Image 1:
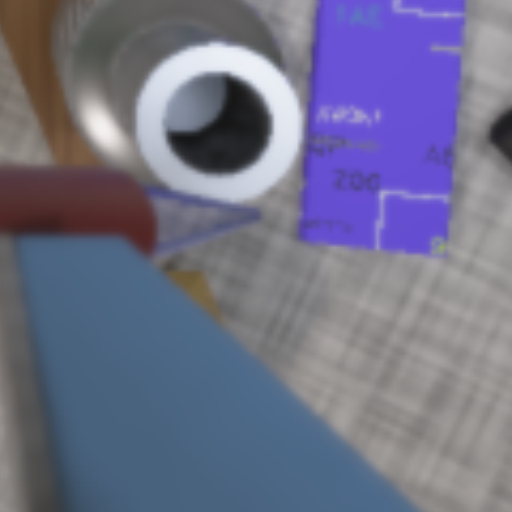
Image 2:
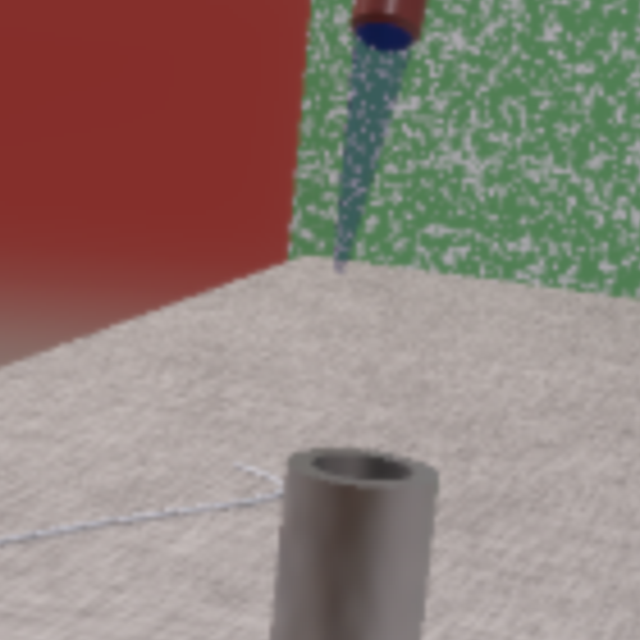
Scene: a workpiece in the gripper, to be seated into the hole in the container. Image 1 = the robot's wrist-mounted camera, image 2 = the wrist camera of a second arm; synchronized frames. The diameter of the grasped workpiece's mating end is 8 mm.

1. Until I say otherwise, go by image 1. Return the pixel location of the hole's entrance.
[217, 123]
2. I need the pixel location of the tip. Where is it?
[254, 215]
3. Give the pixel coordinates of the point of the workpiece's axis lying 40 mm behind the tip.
[75, 226]
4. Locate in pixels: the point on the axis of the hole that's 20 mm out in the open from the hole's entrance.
[248, 153]
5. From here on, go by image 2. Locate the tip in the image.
[338, 270]
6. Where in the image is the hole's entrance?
[362, 467]
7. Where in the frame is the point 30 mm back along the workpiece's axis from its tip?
[378, 65]
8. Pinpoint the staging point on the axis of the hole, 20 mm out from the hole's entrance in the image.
[377, 317]
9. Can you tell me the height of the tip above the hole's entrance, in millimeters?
25.6 mm
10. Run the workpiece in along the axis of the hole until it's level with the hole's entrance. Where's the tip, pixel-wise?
[320, 463]
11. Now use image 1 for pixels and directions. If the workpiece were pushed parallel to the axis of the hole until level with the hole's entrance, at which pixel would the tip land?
[214, 167]
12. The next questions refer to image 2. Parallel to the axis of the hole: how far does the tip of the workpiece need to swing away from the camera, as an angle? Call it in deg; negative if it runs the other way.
31
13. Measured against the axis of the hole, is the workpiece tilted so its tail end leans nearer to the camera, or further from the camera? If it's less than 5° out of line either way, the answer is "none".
Further
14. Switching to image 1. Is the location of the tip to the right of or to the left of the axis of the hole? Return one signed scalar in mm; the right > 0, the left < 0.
-0.4
